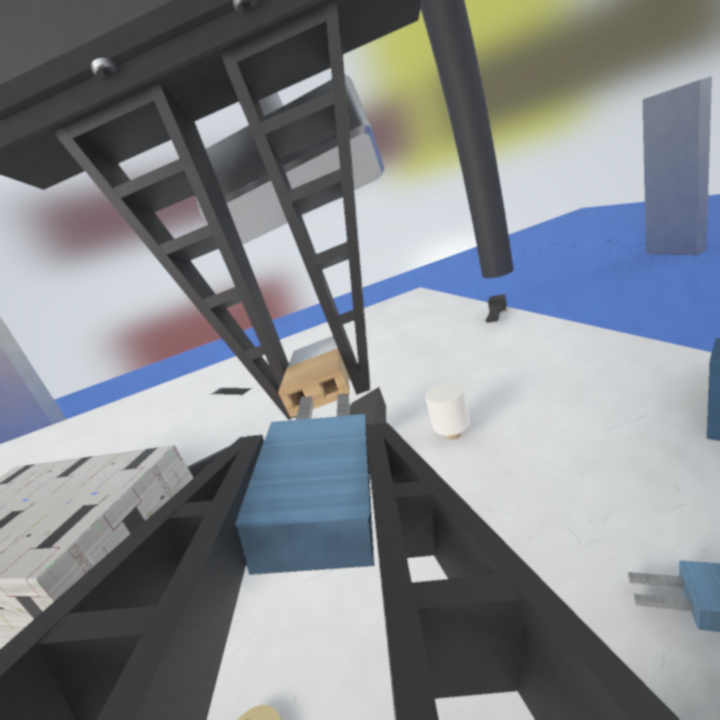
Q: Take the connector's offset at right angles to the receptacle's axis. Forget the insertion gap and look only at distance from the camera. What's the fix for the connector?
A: Move it away from the camera.
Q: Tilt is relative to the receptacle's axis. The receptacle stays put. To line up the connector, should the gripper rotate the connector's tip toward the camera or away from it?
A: Rotate the tip 3° away from the camera.
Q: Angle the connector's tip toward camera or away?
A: away
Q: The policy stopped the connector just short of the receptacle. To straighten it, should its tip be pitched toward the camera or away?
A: Its tip should be pitched away from the camera.
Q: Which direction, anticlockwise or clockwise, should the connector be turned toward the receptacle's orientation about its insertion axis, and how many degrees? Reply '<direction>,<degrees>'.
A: anticlockwise,16
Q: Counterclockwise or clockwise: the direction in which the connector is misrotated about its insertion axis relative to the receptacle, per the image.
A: clockwise
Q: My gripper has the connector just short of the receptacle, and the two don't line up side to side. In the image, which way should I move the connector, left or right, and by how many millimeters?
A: Left, 3 mm
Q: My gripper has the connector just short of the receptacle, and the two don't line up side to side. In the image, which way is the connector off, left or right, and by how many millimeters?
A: Right, 3 mm
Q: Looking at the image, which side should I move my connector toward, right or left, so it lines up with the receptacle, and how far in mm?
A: Left, 3 mm
